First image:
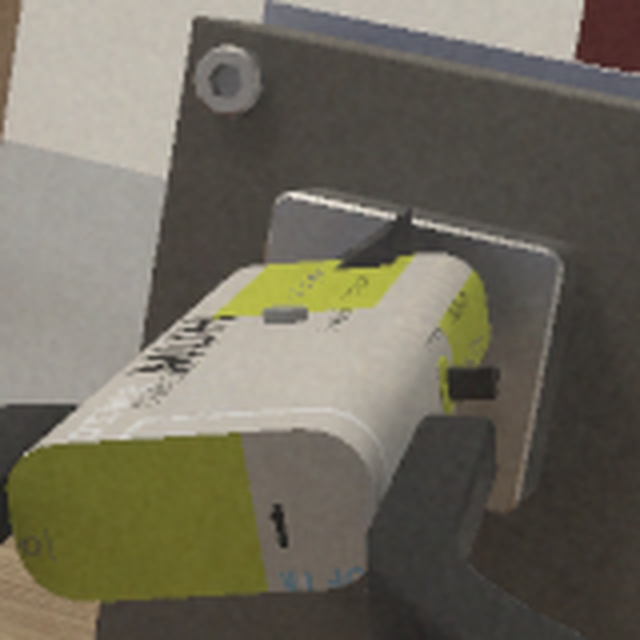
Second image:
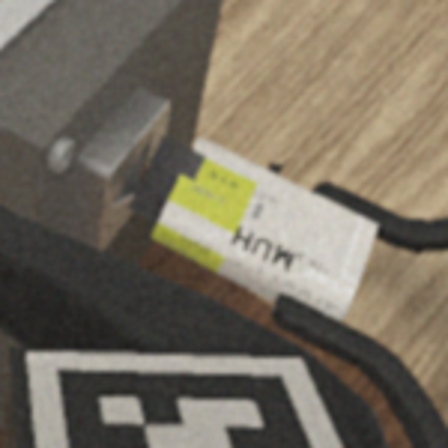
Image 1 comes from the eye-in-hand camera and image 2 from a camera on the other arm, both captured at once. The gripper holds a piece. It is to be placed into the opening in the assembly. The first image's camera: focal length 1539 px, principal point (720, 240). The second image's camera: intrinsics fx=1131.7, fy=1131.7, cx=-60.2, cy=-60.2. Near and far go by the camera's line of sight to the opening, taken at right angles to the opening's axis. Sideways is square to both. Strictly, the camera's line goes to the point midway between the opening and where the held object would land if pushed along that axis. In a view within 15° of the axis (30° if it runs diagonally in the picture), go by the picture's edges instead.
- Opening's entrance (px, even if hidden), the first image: (394, 353)
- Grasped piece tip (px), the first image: (373, 296)
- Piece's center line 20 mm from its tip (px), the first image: (308, 376)
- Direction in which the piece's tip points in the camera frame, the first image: [0.04, -0.27, 0.96]
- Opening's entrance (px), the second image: (134, 178)
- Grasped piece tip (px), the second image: (146, 171)
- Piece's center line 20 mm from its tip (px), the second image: (236, 217)
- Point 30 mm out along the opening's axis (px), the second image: (268, 244)
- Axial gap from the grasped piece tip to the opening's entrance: 2.9 mm
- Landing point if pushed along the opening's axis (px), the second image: (133, 165)
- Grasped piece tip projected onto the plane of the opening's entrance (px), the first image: (384, 293)
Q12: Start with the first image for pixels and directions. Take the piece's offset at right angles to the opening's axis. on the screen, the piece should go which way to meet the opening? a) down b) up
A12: a
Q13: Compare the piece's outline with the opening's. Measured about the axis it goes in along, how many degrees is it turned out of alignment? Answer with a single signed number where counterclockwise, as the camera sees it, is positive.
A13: +15 degrees
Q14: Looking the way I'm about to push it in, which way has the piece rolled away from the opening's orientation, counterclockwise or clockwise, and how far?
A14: Counterclockwise, 15°.
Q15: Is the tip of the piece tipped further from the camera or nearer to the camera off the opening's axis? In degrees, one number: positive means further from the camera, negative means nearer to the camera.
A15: 1
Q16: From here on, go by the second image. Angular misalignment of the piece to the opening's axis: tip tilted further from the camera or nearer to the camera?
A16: Nearer
